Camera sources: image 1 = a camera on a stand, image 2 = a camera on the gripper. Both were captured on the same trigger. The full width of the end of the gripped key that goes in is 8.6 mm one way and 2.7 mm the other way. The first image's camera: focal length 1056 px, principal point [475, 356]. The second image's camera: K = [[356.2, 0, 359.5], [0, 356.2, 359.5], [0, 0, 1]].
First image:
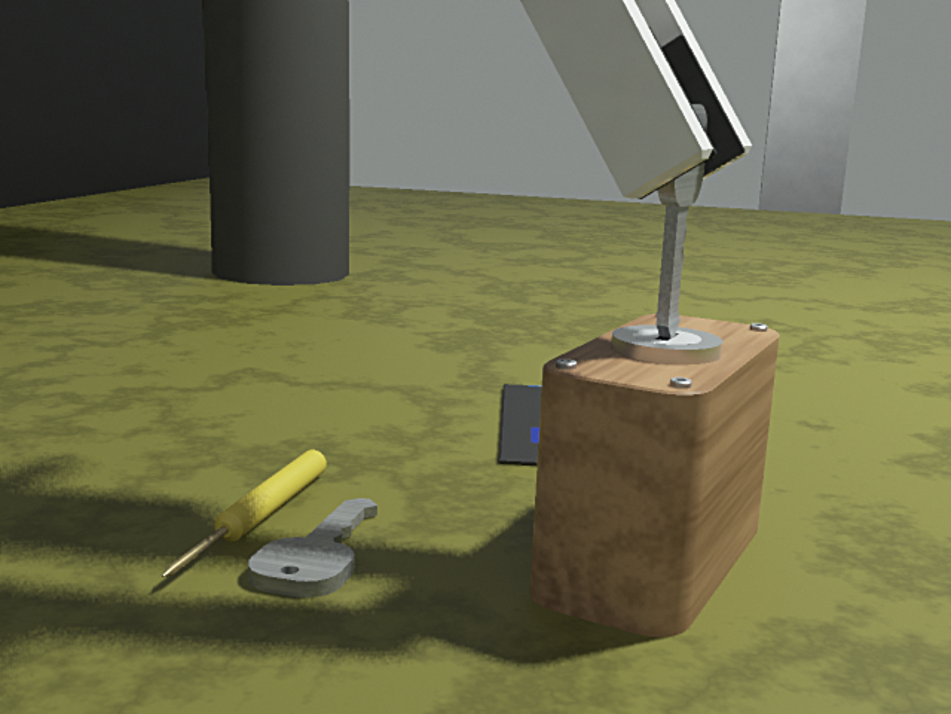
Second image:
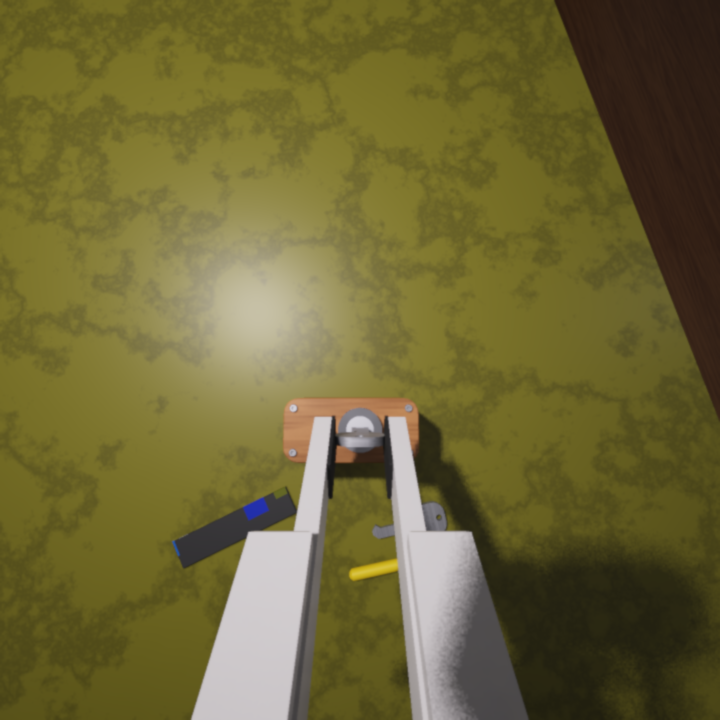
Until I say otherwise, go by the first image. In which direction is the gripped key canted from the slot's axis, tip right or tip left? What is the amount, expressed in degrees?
0.1 deg left
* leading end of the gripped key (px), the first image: [667, 335]
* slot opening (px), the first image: [666, 336]
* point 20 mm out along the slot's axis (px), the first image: [674, 244]
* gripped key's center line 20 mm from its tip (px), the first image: [675, 243]
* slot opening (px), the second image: [360, 430]
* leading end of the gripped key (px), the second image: [359, 430]
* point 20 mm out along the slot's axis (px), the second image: [360, 434]
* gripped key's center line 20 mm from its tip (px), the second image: [359, 434]
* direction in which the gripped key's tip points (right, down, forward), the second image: [0.00, 0.10, 1.00]
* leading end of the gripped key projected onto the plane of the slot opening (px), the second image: [359, 430]
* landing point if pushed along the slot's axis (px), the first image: [667, 336]
